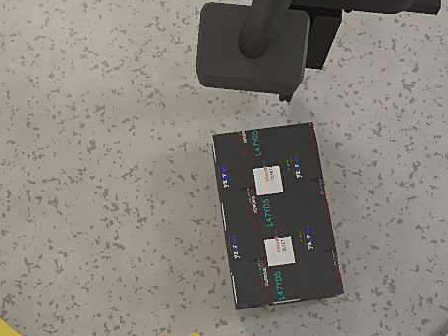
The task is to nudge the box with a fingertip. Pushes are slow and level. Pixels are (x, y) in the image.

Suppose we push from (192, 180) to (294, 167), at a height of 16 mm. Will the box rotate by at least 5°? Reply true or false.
true
